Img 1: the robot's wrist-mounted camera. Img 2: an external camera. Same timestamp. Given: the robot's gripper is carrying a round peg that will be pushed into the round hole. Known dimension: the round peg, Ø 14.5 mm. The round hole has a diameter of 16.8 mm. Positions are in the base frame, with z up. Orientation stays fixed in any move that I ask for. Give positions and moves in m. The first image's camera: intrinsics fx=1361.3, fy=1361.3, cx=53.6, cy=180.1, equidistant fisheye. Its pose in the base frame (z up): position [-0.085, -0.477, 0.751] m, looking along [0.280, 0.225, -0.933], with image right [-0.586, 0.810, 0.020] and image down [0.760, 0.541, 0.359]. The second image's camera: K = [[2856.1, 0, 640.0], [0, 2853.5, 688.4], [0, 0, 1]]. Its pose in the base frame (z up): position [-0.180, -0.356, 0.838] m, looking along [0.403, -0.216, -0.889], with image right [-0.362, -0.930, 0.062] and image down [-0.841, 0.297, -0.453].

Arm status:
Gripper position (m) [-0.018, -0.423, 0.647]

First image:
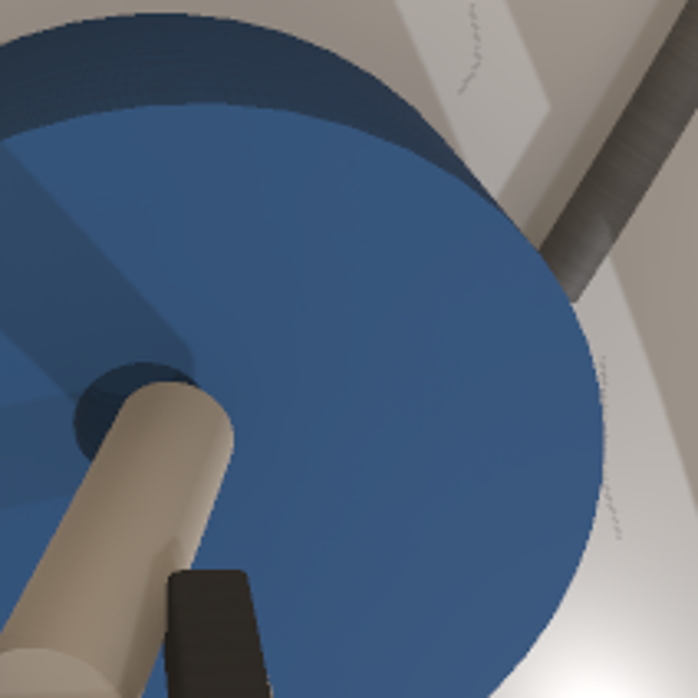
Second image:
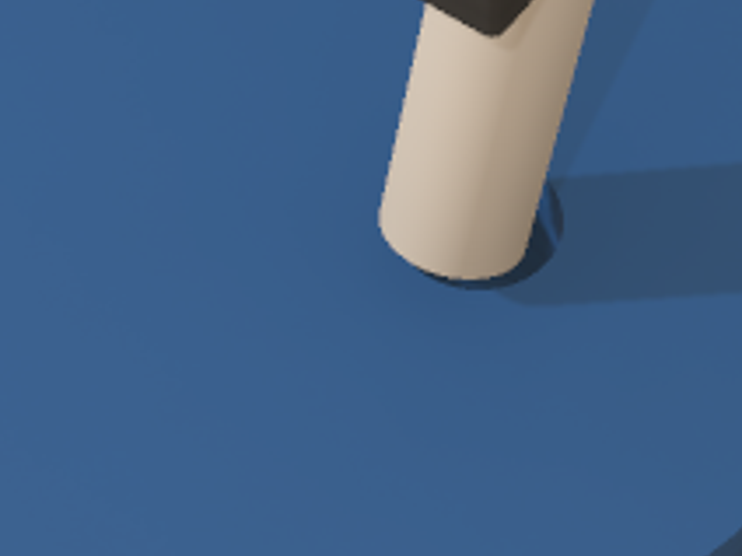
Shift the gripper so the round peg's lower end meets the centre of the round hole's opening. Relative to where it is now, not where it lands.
[0.002, -0.003, -0.002]
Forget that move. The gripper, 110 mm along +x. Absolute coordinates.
[0.092, -0.423, 0.647]
